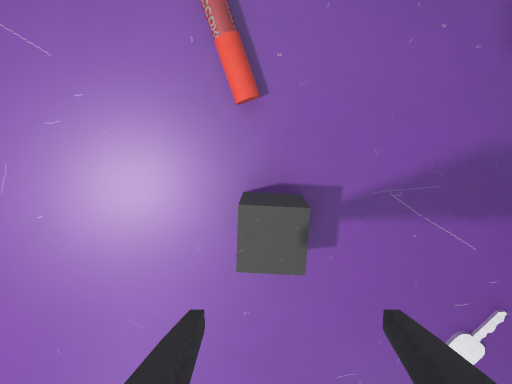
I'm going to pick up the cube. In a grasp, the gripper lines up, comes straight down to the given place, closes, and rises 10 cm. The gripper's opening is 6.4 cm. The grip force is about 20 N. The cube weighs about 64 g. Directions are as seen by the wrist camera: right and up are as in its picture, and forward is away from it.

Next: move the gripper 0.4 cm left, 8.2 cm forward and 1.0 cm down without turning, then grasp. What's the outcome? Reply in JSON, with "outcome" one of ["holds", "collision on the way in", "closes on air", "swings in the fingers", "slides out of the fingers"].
{"outcome": "closes on air"}

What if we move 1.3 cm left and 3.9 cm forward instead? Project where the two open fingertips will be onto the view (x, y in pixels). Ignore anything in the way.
(192, 285) and (322, 284)

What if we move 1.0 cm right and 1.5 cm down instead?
(231, 361) and (410, 361)

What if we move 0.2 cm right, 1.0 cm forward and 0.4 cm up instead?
(213, 297) and (376, 297)

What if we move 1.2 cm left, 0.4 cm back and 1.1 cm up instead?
(168, 293) and (351, 292)

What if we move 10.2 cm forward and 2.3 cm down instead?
(229, 289) and (320, 289)
